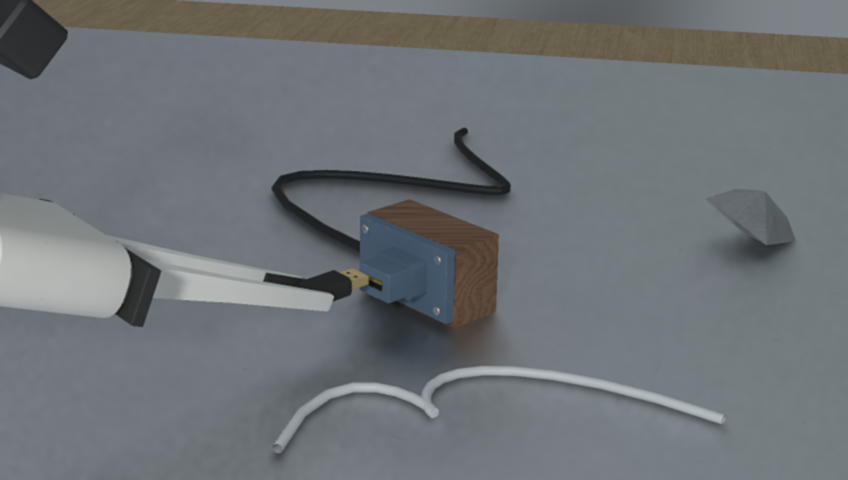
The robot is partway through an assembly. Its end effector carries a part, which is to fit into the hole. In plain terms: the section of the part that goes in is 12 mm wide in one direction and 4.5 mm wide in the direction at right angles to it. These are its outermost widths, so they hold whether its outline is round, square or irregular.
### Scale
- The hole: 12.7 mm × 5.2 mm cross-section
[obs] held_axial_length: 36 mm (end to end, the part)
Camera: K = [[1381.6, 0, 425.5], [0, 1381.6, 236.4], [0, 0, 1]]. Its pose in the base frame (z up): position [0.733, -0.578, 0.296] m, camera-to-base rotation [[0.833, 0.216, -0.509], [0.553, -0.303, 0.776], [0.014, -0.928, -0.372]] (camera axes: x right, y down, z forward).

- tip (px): (360, 276)
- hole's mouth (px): (373, 283)
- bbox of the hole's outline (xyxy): [365, 274, 382, 291]
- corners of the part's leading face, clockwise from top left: (352, 267), (369, 275), (368, 284), (352, 276)
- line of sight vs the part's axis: 52 degrees
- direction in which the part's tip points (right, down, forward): [0.71, -0.24, 0.66]
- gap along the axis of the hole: 8.3 mm
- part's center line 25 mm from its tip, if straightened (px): (320, 289)
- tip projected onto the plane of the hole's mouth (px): (373, 271)
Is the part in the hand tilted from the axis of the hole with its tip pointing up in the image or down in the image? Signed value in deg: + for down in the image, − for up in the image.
0
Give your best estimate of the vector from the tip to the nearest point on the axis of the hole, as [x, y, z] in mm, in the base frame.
[0.1, 0.0, -6.1]
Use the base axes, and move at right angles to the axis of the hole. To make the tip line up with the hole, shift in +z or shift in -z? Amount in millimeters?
-z, 6.1 mm
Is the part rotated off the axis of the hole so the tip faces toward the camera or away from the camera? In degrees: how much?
away, 2 degrees
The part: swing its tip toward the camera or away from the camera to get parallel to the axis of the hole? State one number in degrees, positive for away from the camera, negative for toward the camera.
-2
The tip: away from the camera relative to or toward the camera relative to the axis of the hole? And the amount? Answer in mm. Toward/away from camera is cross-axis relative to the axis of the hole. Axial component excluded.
toward, 3.0 mm
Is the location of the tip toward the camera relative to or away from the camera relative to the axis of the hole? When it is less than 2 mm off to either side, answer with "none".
toward
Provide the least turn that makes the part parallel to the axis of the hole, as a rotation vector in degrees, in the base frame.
[1, 0, -2]
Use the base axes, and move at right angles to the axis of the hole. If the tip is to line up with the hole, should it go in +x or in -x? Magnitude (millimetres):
+x, 0.1 mm
